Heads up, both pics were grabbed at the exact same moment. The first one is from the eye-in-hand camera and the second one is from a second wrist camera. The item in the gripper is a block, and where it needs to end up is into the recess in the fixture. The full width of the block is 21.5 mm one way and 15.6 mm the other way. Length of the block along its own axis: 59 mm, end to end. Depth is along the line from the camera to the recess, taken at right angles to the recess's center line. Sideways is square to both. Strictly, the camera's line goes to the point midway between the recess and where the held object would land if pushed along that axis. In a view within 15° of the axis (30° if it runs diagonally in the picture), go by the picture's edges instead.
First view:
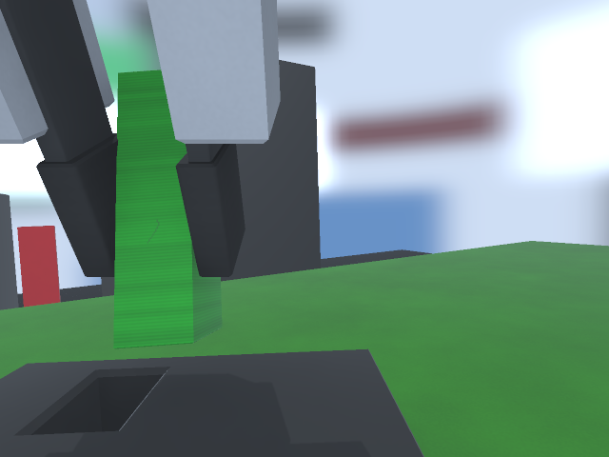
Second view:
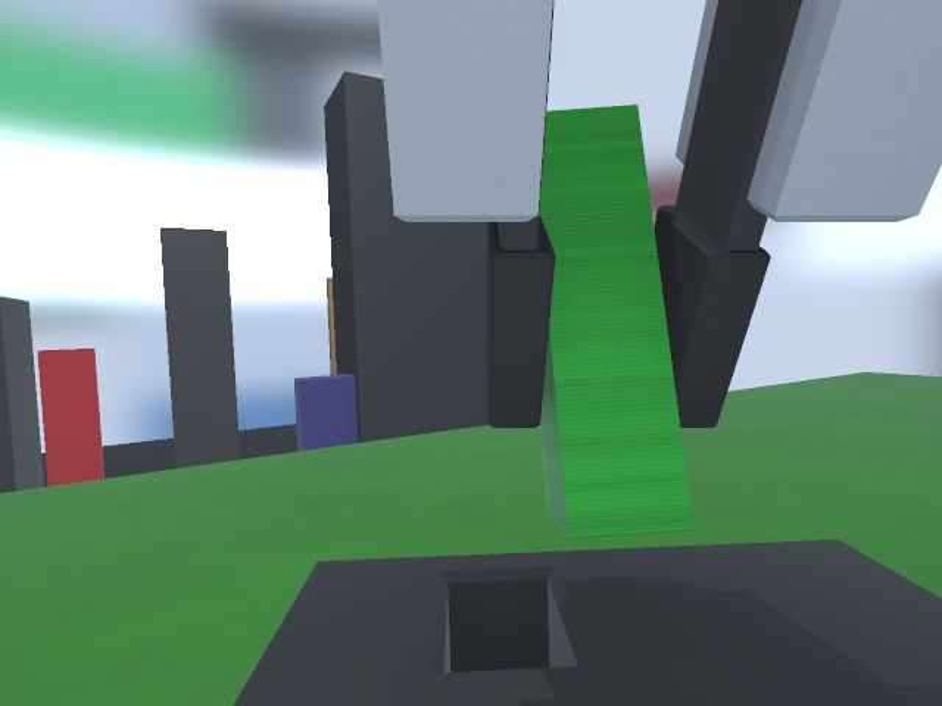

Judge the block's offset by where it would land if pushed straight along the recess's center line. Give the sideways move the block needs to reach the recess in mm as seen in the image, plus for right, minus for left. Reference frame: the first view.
-14.7 mm
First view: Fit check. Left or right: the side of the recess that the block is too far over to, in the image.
Right
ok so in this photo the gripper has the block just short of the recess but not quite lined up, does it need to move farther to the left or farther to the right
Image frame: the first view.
farther to the left
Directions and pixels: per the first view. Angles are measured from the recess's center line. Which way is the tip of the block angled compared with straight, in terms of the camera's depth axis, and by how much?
Toward the camera, 12°
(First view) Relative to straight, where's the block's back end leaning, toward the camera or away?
It's leaning away from the camera.
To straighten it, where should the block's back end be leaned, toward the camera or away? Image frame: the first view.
It should be leaned toward the camera.
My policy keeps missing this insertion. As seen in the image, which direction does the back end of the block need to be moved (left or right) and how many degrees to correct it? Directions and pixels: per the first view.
Left, 4 degrees
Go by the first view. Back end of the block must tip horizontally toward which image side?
Left
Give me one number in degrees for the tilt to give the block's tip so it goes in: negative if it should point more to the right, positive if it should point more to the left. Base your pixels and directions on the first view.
-4°
